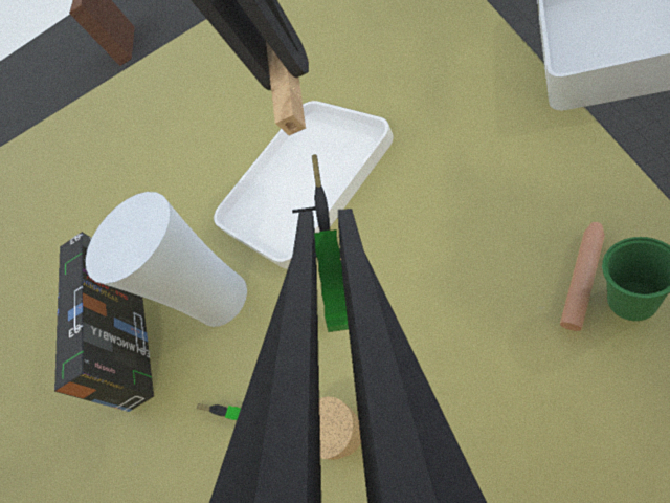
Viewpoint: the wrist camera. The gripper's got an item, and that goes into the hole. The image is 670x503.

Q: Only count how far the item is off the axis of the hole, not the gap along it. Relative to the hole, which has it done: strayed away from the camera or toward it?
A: away
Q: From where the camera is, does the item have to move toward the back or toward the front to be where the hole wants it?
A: front
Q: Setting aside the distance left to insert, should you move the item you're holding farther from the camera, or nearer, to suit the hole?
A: Nearer
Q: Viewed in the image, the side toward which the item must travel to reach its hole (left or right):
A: Left
